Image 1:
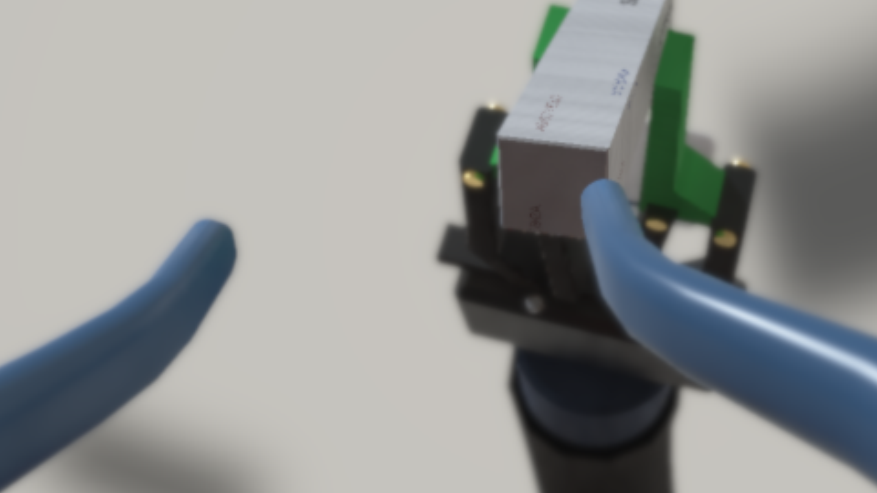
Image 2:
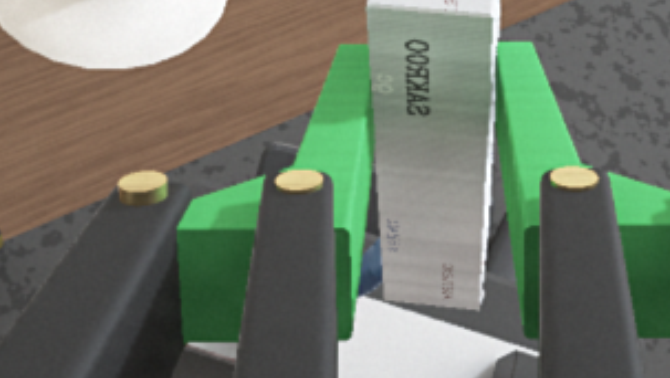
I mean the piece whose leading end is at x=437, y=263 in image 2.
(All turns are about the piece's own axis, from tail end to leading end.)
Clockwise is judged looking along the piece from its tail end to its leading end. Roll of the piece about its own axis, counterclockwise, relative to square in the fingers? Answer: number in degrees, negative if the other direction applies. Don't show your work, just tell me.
-7
